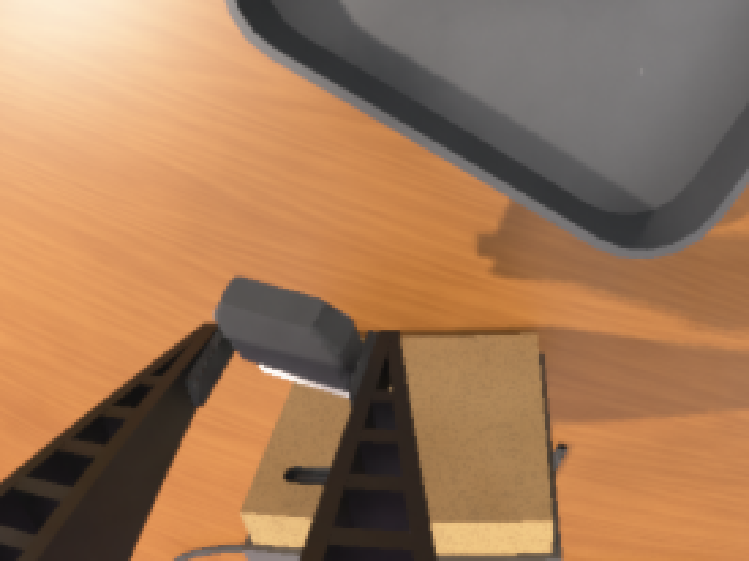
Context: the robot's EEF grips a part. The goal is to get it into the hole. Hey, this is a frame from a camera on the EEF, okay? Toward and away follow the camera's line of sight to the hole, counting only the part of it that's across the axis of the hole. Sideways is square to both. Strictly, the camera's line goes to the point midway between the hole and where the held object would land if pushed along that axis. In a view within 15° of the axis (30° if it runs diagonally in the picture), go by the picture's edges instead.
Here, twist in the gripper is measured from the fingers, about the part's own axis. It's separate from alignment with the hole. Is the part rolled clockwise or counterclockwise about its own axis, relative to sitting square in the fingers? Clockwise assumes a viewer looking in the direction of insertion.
Clockwise
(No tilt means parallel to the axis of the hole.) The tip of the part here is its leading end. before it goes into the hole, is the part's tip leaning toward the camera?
no
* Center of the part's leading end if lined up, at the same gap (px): (315, 388)
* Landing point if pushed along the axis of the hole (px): (334, 462)
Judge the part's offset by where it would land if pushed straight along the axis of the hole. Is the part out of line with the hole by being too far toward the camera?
No
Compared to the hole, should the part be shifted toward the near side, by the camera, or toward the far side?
Toward the near side, 5 mm.
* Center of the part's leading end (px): (312, 374)
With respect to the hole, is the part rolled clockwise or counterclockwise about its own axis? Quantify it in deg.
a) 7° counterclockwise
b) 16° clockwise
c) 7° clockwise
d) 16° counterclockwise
b
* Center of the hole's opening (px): (338, 477)
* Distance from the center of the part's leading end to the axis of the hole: 5 mm
